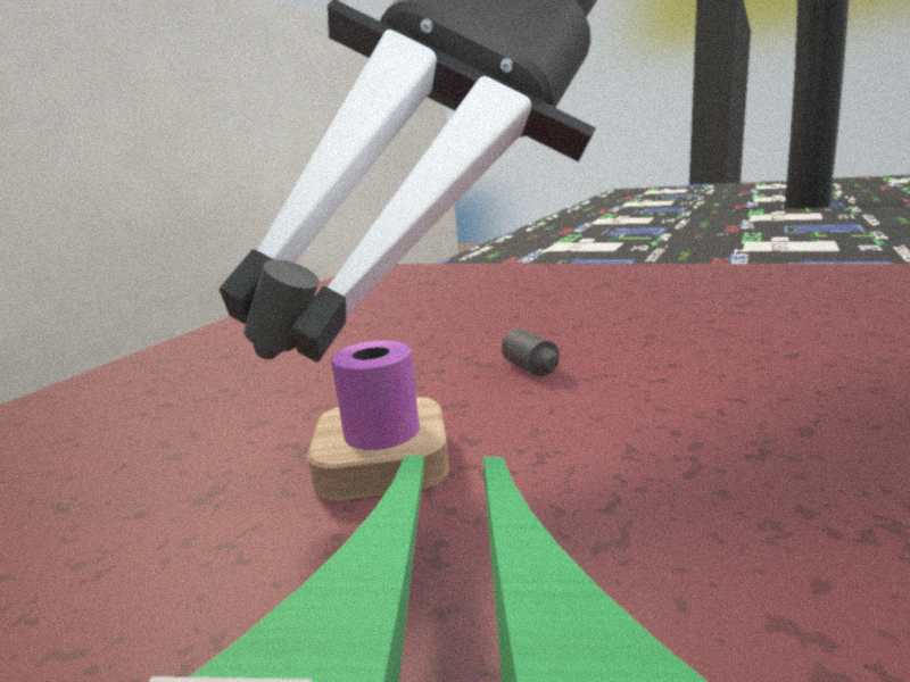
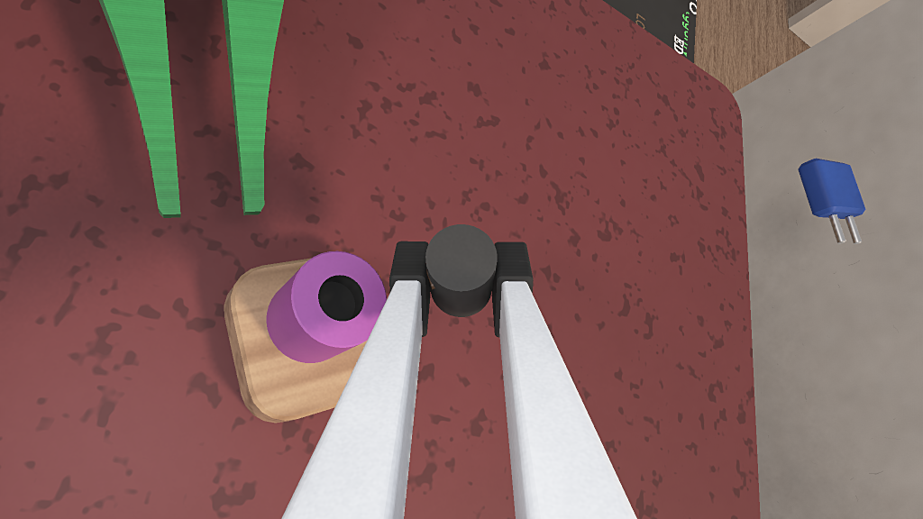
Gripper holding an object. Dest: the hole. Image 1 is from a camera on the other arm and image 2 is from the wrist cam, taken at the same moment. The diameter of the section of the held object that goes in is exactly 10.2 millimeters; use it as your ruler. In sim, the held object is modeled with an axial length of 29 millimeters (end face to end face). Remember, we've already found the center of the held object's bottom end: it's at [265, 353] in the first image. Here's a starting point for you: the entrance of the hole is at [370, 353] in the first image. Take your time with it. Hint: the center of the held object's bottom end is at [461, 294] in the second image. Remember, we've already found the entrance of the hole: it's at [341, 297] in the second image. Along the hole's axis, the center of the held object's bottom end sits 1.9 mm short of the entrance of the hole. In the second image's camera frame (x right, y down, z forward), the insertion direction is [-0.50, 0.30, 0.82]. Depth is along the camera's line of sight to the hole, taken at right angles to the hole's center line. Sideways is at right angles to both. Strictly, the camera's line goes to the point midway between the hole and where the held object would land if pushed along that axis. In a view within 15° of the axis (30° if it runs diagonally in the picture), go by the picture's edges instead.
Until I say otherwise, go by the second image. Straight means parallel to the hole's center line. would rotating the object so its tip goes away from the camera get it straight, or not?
no
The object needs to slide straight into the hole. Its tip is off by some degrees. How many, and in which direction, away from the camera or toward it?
25 degrees, away from the camera.
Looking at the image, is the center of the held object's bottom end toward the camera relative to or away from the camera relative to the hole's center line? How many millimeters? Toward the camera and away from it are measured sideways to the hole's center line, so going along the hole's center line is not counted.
29.7 mm away
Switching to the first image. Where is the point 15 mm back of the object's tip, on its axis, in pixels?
[278, 313]
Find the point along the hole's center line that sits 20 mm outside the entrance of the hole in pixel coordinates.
[361, 289]
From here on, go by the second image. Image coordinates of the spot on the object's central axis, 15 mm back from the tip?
[461, 276]
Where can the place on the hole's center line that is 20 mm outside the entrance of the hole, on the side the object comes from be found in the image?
[372, 276]
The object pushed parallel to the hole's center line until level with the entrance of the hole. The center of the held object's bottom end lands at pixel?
[457, 296]
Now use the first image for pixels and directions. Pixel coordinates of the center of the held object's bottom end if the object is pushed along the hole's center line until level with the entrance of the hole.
[266, 359]
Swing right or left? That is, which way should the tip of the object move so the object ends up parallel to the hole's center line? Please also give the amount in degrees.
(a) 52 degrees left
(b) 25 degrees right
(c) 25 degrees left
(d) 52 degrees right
b
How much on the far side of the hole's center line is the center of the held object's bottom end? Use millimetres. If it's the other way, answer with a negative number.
11.3
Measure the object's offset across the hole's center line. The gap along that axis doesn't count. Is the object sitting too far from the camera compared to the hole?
Yes
